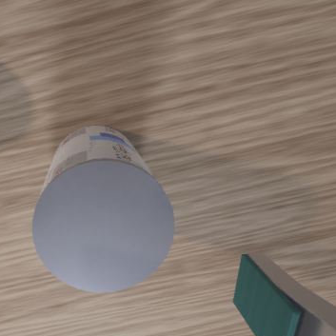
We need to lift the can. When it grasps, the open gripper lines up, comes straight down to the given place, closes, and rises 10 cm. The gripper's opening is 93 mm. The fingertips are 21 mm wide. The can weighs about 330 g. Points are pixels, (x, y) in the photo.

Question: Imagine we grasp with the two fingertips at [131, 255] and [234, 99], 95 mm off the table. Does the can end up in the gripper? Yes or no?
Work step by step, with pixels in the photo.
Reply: Way in: a finger hits the can at [139, 281].
Answer: No
